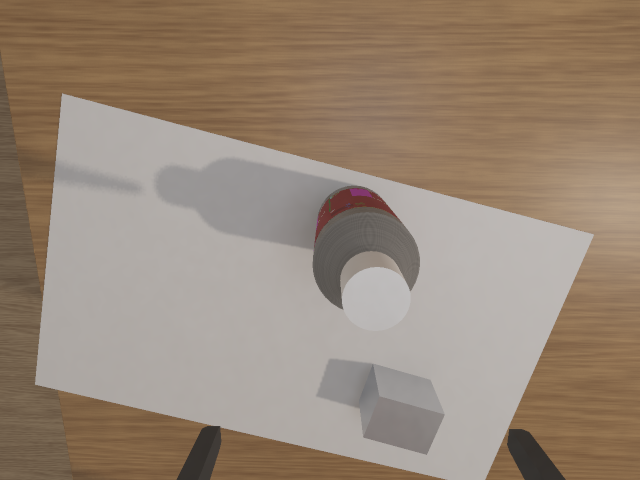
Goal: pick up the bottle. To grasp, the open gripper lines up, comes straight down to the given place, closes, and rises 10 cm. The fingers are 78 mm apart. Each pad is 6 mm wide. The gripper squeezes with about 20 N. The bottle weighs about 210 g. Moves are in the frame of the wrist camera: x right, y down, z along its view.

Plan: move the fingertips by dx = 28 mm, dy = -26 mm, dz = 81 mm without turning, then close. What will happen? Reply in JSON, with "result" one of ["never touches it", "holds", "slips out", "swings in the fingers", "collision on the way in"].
{"result": "slips out"}

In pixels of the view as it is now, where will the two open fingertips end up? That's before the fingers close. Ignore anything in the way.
(322, 297) and (489, 298)
